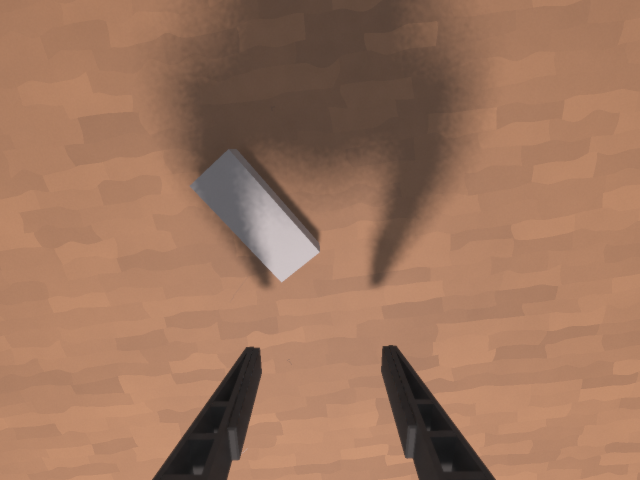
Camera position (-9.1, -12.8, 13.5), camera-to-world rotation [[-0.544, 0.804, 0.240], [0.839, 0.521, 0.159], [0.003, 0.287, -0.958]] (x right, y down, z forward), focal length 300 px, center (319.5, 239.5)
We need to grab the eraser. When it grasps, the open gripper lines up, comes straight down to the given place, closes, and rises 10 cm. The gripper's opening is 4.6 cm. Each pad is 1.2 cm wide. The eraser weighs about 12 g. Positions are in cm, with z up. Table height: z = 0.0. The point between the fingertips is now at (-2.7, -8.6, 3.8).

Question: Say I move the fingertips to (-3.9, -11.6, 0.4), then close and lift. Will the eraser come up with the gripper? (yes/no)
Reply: no

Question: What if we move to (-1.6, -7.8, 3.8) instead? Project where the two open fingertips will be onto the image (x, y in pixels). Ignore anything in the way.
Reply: (266, 387) and (382, 386)
